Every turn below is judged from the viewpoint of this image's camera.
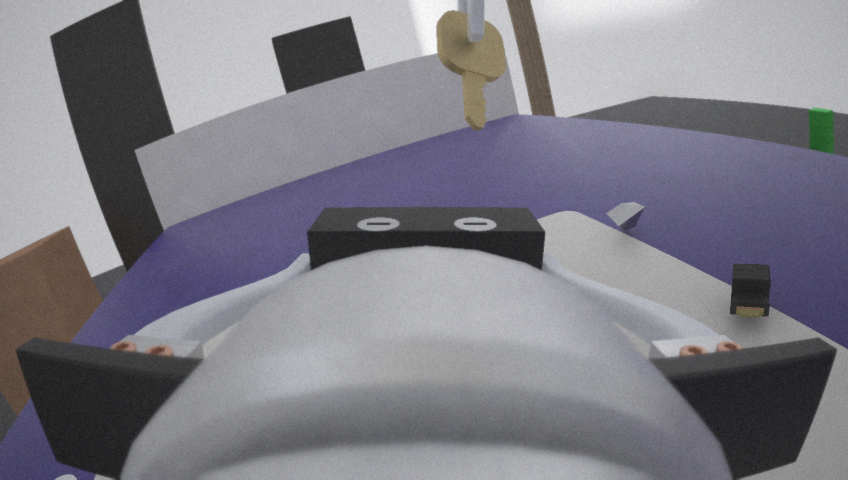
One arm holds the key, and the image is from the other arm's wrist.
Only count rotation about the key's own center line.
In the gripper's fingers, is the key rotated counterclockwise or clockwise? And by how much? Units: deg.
clockwise, 17.2°
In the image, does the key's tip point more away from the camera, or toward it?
toward
